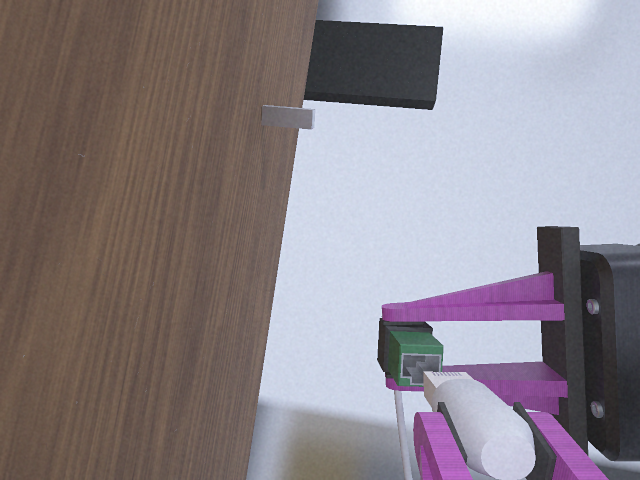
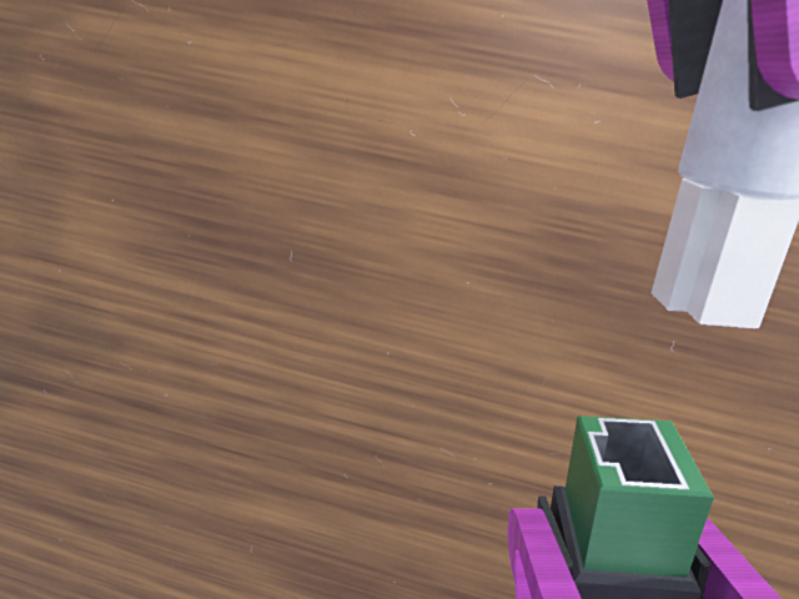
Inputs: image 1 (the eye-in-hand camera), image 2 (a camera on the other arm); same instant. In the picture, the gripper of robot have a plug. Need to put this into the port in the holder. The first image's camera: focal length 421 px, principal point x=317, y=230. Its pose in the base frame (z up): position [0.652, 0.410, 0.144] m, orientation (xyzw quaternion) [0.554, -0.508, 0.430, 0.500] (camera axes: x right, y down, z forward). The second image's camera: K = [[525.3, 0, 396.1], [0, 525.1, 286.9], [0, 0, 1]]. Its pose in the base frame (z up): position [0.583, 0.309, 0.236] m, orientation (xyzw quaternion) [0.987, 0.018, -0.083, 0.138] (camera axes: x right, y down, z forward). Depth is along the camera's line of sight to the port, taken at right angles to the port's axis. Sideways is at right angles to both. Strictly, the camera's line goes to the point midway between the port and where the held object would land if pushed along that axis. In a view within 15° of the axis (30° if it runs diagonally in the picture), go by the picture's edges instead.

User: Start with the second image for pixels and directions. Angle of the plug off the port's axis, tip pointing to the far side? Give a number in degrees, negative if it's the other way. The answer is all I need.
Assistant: -5
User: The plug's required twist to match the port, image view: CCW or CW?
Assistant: CW
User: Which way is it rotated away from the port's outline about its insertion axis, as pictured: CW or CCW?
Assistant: CCW
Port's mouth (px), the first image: x=420, y=366
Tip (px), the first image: x=444, y=383
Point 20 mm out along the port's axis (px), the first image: x=440, y=391
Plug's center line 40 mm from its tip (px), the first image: x=505, y=454
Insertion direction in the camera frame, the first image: [-0.04, -0.04, 1.00]
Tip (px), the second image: x=703, y=306
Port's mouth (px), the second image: x=639, y=450
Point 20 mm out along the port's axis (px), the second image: x=669, y=329
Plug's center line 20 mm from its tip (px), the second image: x=756, y=138
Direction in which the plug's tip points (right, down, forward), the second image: [-0.06, 0.92, 0.38]
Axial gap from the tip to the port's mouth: 23.3 mm
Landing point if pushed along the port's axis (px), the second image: x=664, y=450
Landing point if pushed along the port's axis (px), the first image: x=420, y=355
